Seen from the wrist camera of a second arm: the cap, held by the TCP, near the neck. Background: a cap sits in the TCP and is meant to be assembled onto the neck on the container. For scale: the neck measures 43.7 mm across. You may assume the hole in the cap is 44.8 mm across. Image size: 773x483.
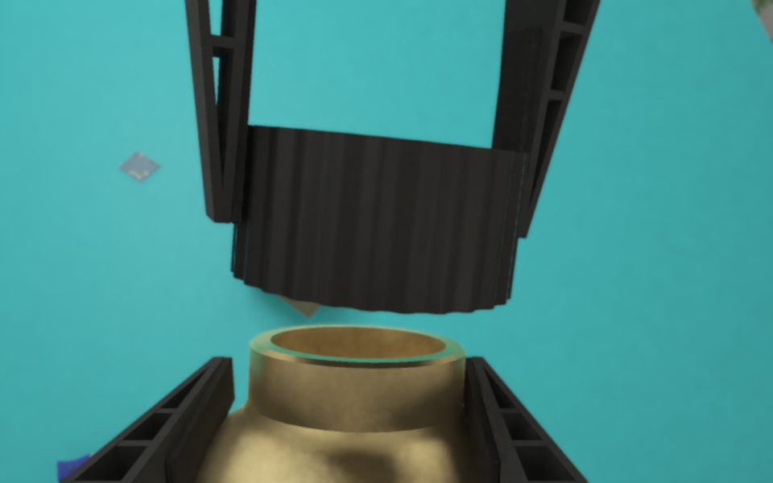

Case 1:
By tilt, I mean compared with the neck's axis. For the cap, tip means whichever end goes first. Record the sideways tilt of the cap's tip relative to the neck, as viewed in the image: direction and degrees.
Left, 3°

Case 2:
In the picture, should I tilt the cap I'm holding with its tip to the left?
No

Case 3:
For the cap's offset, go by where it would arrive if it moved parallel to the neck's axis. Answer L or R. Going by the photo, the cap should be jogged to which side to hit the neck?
L

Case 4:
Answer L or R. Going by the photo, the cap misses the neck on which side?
R

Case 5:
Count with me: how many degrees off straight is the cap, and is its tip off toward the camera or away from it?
6 degrees, away from the camera.

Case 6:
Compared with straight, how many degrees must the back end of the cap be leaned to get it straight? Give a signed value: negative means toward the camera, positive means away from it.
+6°

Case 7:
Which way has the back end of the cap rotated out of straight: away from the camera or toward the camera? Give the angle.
Toward the camera, 6°

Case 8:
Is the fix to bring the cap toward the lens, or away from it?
Away from the lens, 15.2 mm.

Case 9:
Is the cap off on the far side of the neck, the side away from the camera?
No

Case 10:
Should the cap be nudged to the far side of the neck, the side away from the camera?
Yes
